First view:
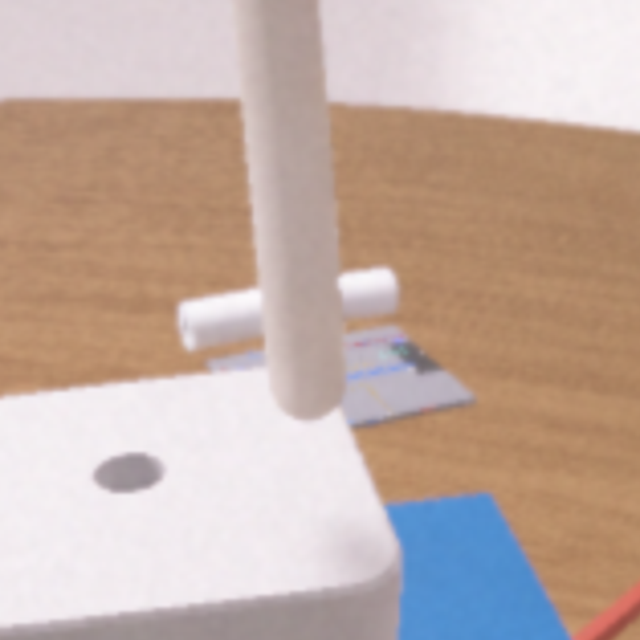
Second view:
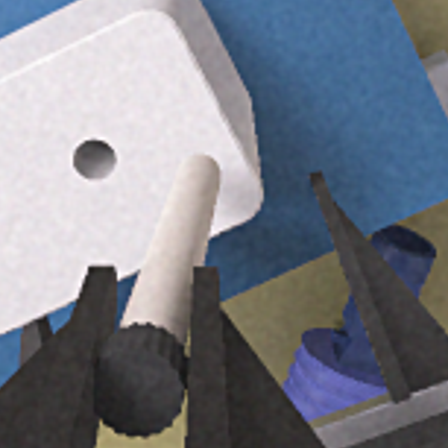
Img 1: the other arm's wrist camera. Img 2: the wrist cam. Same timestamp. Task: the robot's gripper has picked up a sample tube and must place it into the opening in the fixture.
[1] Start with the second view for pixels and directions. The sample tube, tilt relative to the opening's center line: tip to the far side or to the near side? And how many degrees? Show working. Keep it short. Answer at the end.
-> If it were straight, the sample tube would be seen about 23° from end-on
It's seen about 19° from end-on
Its rear end leans 23 - 19 = 4° to the near side, so its tip points to the far side
Answer: far side, 4°
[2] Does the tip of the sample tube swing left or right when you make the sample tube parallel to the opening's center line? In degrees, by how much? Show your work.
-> Tip at (201, 169)
50 mm back along its center line: (166, 287)
If it were straight, that would be at (196, 317)
The difference has a component of 34.9 px left
At about 7.45 px/mm, that's 34.9 / 7.45 = 4.7 mm
Its rear end leans asin(4.7 / 50) = 5° that way, so its tip points right
Answer: left, 5°
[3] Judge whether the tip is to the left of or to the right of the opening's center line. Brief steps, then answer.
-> Tip at (201, 169), opening at (94, 160)
Gap along the axis ≈ 9.3 mm
Pushed straight in, it lands at (201, 150)
Its miss has a component of 103.5 px right
Scale that way ≈ 5.01 px/mm
Offset = 103.5 / 5.01 = 20.7 mm
Answer: right
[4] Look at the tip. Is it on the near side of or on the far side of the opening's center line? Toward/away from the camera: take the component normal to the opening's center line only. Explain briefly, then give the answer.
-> The second view: tip at (201, 169), opening at (94, 160)
The first view: tip at (310, 417), opening at (129, 472)
Let g be the gap along the axis, d the offset away from the second view's camera, and s the offset to the right in the second view
s ≈ 20.7 mm
In the second view it looks -4.3 mm out along the axis: 0.4 g + 0.91 d - 0.13 s = -4.3
In the first view it looks 3.5 mm out along the axis: 0.85 g - 0.42 d - 0.33 s = 3.5
Solving: g = 9.3 mm, d = -5.8 mm
Answer: near side
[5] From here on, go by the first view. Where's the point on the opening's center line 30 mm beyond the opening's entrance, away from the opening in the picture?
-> (100, 229)
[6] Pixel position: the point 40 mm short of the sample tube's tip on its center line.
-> (278, 38)
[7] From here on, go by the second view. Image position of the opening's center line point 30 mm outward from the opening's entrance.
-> (71, 229)
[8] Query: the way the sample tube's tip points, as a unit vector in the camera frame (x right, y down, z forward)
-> [0.07, -0.12, 0.99]
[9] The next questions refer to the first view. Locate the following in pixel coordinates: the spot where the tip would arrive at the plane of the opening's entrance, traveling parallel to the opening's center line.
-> (311, 489)
